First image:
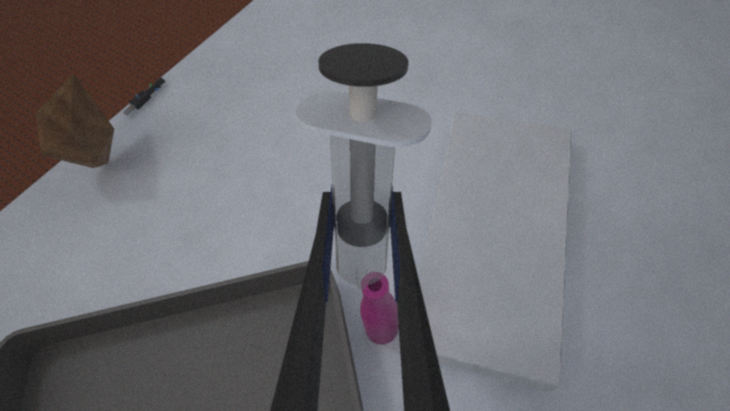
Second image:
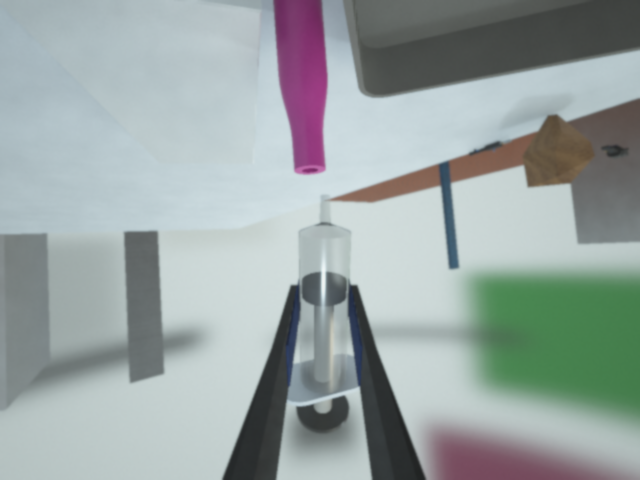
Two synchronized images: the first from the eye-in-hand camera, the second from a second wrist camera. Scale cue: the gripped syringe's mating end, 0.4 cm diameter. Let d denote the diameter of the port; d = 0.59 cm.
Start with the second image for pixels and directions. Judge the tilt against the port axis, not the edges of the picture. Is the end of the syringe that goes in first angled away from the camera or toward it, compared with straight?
toward
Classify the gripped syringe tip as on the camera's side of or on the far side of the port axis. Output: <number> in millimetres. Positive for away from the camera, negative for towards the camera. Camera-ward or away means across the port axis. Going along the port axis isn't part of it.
-4
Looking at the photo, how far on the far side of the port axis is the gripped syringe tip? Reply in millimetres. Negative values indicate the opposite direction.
-4
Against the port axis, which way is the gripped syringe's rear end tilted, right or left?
left
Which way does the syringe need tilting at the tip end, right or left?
Left
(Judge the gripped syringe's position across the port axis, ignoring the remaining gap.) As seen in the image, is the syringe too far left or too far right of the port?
Too far right
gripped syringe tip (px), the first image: (361,286)
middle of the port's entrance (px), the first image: (374,284)
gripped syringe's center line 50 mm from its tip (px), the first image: (362,184)
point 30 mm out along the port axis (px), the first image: (370,254)
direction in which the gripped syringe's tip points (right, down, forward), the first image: [-0.01, 0.75, 0.66]
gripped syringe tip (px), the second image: (325,195)
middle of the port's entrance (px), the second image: (310,170)
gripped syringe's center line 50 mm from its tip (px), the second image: (323,325)
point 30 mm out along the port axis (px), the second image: (316,254)
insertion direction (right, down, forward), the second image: [-0.07, -1.00, 0.05]
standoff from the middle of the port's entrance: 10 mm
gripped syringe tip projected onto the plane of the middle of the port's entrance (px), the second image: (323,165)
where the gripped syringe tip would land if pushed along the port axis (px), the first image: (363,295)
